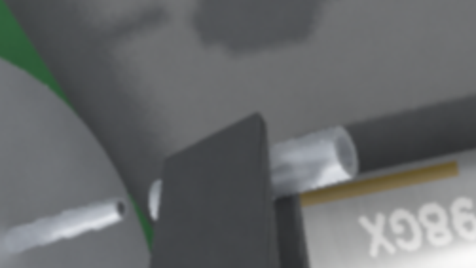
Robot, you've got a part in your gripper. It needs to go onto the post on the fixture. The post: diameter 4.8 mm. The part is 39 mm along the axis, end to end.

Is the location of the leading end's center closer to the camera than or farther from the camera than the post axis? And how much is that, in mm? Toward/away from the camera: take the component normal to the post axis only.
6.4 mm farther
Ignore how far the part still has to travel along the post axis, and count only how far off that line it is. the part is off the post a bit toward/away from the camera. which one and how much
away, 6.4 mm
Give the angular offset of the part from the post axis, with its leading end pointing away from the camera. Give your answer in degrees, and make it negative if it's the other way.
+2
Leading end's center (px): [162, 204]
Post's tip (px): [121, 207]
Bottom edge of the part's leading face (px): [167, 227]
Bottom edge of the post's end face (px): [123, 218]
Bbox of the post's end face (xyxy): [114, 197, 127, 218]
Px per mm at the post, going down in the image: 5.7
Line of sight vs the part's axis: 54°
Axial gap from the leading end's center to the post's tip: 4.6 mm
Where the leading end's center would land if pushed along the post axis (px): [143, 209]
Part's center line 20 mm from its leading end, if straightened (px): [252, 177]
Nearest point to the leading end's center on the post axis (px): [141, 201]
